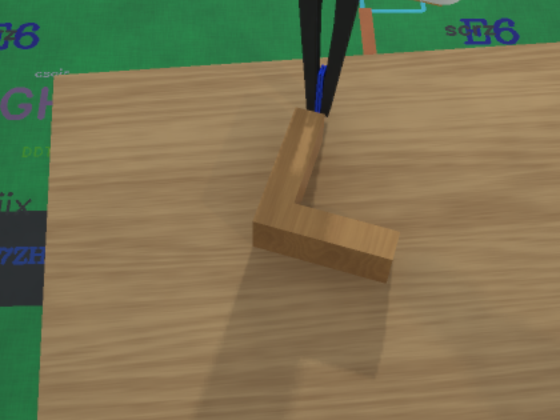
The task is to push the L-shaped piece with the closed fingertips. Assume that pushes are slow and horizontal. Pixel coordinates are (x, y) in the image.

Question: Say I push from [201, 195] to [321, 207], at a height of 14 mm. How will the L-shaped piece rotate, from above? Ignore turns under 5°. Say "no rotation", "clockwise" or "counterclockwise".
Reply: no rotation
